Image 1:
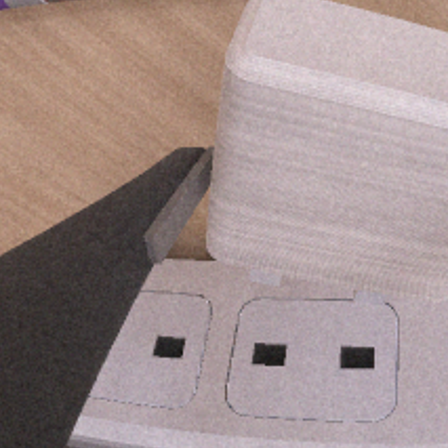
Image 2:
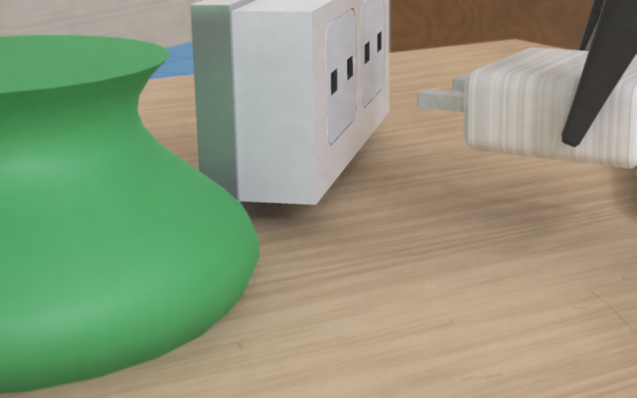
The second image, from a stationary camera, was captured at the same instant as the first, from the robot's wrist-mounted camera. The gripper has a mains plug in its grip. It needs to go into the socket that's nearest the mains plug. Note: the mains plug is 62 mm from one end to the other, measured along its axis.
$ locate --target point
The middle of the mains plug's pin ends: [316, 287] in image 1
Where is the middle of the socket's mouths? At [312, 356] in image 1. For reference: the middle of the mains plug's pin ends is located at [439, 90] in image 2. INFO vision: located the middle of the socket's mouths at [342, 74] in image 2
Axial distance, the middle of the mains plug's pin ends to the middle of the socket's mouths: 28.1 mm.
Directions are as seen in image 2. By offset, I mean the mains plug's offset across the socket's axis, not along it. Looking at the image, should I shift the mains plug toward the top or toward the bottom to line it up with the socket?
Shift it toward the top of the image.

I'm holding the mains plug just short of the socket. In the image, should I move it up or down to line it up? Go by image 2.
up

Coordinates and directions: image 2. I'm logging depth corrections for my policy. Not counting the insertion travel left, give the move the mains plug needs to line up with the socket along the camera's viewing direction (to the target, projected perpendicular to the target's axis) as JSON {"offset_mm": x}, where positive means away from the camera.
{"offset_mm": 4}

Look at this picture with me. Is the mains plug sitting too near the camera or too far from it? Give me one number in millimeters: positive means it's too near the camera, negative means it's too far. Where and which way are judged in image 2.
+4 mm

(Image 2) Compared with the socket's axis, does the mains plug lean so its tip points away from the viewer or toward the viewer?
Away

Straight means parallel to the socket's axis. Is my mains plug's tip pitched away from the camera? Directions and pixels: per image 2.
Yes.

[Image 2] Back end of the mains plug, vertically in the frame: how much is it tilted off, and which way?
3°, down

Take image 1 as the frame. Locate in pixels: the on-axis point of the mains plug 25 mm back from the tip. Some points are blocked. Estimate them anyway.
[343, 216]

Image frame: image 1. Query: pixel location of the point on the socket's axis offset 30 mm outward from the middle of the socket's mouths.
[292, 294]

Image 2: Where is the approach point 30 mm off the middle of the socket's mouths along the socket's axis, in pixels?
[448, 76]

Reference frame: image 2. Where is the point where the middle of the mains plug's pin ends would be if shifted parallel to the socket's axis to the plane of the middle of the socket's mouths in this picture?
[339, 88]

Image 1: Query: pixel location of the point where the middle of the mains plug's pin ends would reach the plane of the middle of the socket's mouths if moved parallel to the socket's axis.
[331, 346]

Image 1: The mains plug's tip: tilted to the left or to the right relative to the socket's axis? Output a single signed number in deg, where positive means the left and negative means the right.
17

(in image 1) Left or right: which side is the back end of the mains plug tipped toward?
Right
